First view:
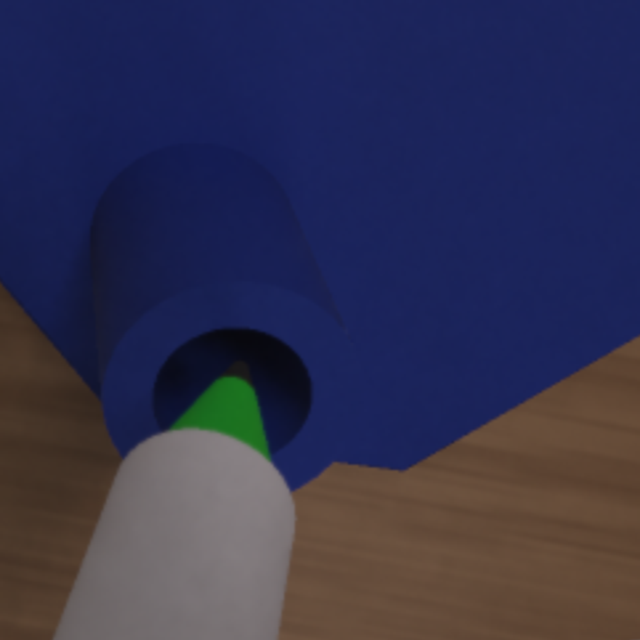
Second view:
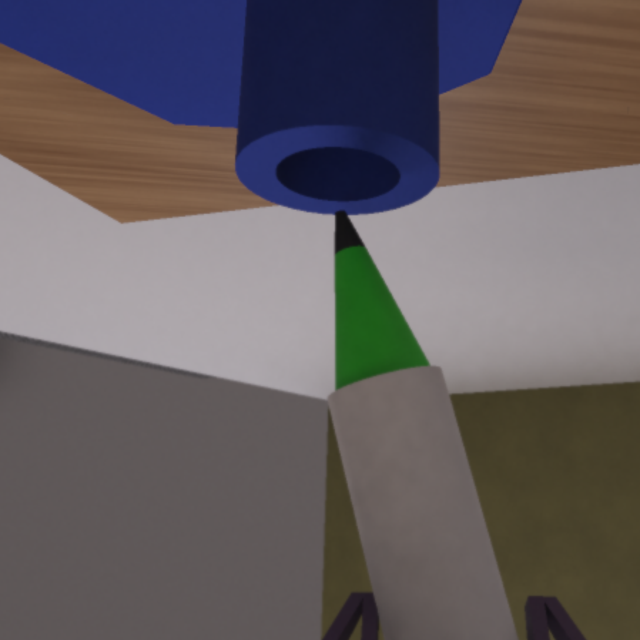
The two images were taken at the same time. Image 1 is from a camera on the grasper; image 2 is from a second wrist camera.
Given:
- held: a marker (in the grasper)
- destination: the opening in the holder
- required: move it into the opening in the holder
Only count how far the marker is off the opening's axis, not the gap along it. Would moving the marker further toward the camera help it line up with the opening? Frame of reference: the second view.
Yes

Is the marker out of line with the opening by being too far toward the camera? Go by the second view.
No

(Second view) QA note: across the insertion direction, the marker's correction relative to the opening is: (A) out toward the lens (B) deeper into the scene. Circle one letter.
A

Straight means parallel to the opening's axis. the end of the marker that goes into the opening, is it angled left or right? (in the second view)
left

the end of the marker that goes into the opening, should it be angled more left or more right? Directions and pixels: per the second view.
right

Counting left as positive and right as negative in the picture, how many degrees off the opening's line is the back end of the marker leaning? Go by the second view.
-15°
